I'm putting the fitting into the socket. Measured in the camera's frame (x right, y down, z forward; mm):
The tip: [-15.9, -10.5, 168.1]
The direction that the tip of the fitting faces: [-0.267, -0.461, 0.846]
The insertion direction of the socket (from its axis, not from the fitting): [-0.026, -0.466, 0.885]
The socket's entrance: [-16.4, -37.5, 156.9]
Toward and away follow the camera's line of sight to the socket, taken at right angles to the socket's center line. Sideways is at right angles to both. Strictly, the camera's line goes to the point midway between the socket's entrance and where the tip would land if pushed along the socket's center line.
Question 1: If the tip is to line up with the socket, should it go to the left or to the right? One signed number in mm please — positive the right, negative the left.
-6.7

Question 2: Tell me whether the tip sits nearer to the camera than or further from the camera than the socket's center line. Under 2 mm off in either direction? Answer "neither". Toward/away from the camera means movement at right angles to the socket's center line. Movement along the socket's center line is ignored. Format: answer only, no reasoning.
further

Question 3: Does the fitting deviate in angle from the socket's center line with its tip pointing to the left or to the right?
left
